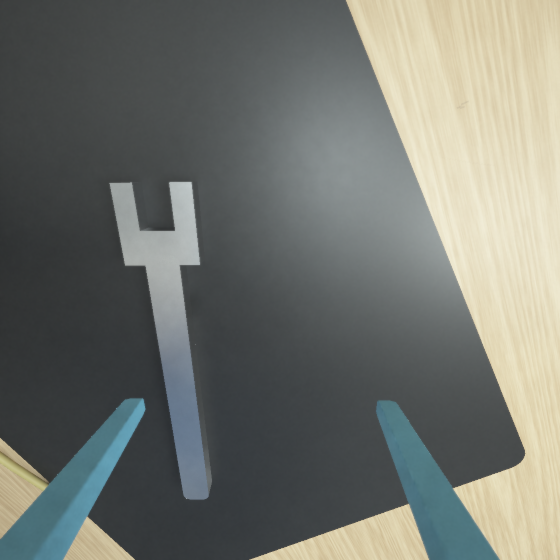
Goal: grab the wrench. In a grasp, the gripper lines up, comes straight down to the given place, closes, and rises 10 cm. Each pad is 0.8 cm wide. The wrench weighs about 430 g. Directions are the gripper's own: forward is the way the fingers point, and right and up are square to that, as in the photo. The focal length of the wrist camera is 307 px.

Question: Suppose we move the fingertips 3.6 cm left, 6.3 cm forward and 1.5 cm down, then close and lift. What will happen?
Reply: It's held firmly, and lifts cleanly.

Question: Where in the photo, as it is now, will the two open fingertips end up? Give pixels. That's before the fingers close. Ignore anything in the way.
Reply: (133, 351) and (287, 352)
